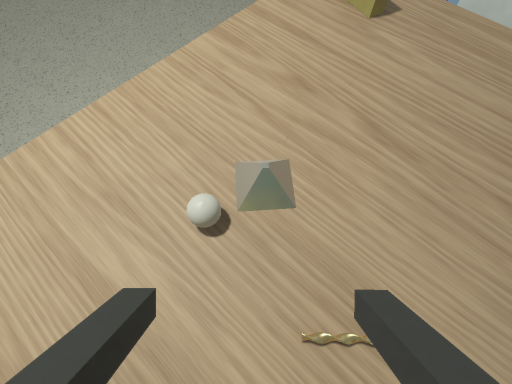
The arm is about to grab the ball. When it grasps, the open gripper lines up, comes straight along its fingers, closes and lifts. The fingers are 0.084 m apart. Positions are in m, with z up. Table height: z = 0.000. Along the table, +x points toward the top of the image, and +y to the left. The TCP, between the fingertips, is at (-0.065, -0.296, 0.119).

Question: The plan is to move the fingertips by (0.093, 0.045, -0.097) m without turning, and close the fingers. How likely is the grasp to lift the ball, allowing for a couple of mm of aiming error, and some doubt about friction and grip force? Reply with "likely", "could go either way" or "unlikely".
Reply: could go either way

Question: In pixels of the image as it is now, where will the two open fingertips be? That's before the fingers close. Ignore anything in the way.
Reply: (154, 202) and (251, 203)

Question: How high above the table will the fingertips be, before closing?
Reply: 0.022 m

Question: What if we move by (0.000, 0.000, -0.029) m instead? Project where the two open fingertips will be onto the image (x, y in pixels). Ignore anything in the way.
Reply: (173, 308) and (336, 310)

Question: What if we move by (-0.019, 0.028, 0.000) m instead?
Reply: (77, 353) and (289, 354)

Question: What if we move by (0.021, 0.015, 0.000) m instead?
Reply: (130, 254) and (312, 255)

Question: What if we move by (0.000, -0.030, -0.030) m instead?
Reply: (231, 309) and (393, 310)

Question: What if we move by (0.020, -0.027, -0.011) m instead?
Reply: (224, 262) and (395, 263)

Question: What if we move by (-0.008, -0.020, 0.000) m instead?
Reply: (202, 322) and (405, 324)

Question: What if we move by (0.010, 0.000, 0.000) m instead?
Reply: (160, 277) and (349, 278)
